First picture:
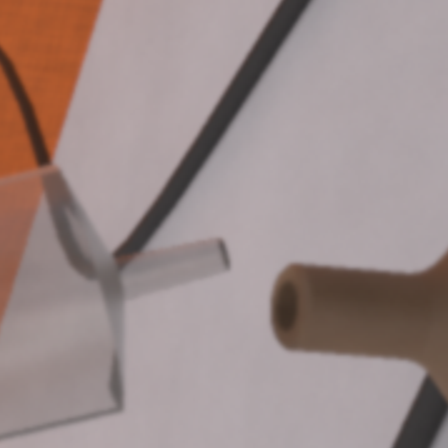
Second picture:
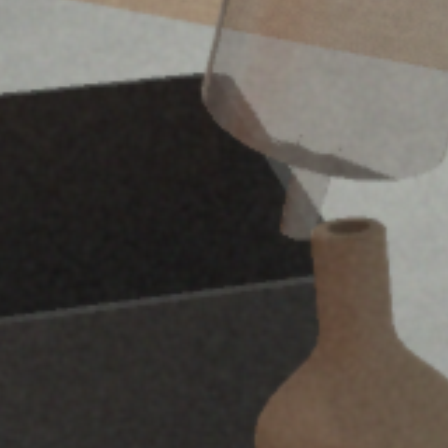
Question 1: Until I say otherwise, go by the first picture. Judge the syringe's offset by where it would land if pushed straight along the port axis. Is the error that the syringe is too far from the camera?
Yes

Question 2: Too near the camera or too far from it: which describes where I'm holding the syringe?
Too far from it.

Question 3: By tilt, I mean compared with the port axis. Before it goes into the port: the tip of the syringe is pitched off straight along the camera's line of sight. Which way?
Toward the lens

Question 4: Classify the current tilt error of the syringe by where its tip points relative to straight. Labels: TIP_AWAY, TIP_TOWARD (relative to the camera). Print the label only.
TIP_TOWARD

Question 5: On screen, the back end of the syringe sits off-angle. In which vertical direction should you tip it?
Up

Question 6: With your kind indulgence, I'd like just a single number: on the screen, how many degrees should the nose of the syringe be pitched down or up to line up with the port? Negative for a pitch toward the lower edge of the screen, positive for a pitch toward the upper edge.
-19°

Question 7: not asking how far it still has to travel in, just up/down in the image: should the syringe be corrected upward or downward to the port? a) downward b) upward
a

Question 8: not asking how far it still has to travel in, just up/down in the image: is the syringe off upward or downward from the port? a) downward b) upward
b
